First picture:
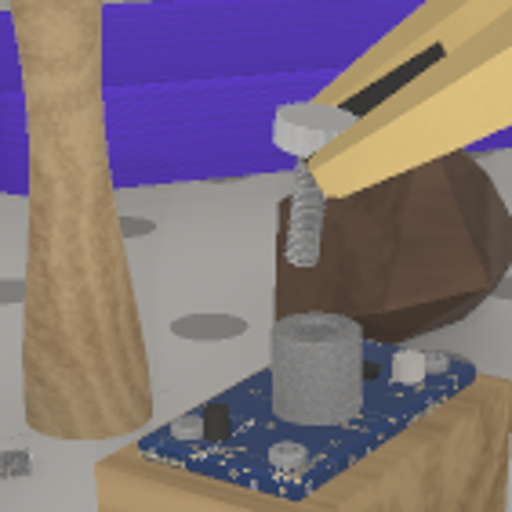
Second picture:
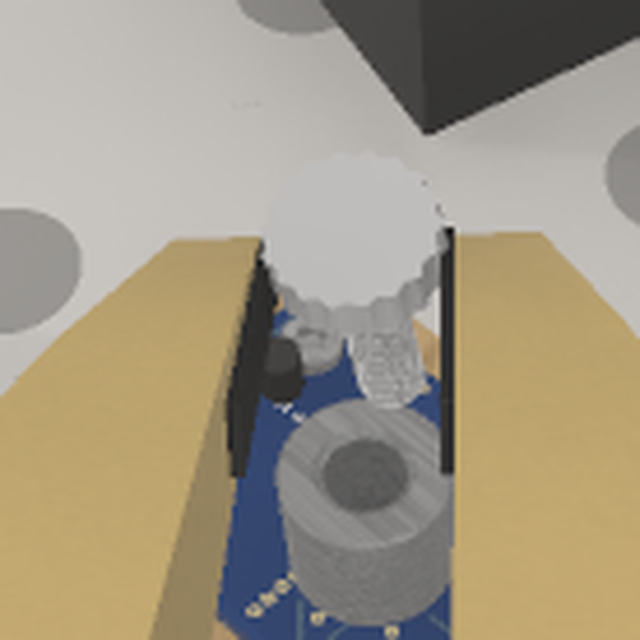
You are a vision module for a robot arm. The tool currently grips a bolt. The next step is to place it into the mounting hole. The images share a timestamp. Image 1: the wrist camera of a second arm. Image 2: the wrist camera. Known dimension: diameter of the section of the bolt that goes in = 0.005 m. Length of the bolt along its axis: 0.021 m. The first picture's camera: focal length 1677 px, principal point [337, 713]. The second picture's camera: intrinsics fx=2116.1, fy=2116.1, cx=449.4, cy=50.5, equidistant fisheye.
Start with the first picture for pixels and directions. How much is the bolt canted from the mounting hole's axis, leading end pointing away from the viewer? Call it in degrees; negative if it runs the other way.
4
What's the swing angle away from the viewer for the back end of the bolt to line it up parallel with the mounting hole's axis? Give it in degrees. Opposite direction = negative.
4
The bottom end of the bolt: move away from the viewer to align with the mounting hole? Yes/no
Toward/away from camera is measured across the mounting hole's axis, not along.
no
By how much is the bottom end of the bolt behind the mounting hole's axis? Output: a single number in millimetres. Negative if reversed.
2.1
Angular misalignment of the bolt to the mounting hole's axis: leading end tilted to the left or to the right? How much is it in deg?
left, 7°
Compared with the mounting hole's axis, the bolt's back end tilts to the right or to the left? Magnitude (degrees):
right, 7°
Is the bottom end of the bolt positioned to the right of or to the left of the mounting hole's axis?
left
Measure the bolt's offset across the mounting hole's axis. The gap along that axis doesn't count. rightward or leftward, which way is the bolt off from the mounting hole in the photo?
leftward
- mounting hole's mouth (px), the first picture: [316, 327]
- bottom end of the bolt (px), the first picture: [301, 259]
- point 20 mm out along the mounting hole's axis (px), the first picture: [316, 194]
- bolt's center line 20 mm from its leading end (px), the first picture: [317, 125]
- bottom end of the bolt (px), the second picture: [392, 380]
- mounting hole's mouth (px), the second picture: [364, 469]
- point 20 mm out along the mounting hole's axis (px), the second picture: [349, 318]
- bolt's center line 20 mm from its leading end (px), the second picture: [353, 237]
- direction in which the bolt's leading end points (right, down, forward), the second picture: [0.10, 0.60, 0.80]
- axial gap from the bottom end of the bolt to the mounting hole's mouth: 9.7 mm
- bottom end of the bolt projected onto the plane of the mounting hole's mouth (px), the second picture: [397, 450]
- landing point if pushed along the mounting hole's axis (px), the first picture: [301, 322]
